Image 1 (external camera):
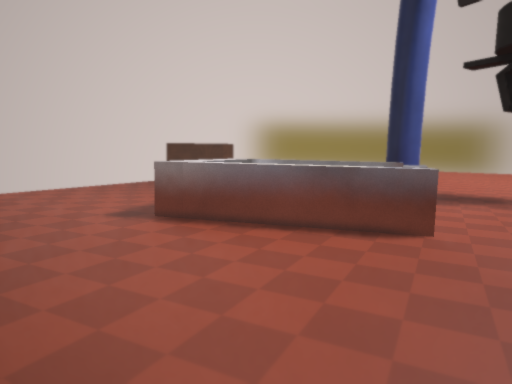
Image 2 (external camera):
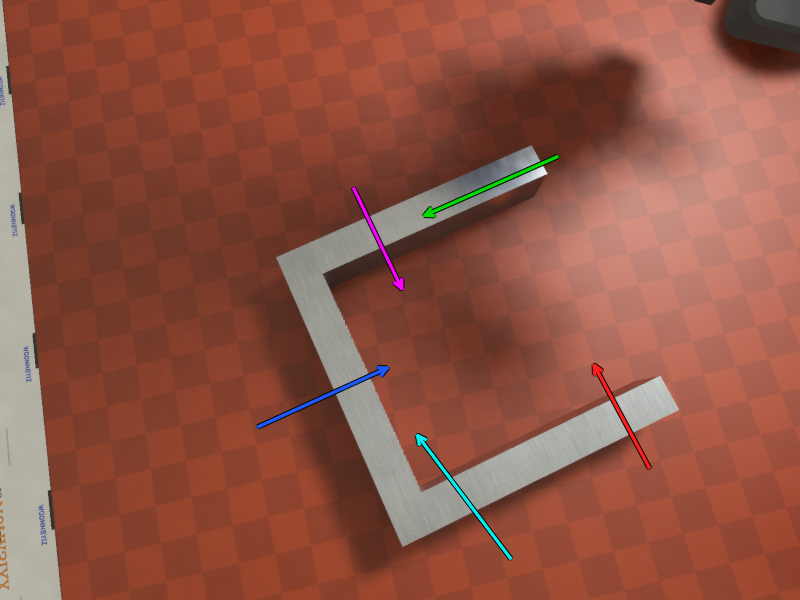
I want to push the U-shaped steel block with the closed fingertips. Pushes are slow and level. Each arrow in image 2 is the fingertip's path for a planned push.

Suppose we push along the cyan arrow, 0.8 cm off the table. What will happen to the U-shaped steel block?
It slides, and turns clockwise by about 15° (seen from above).

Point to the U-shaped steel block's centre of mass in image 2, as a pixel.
[436, 350]
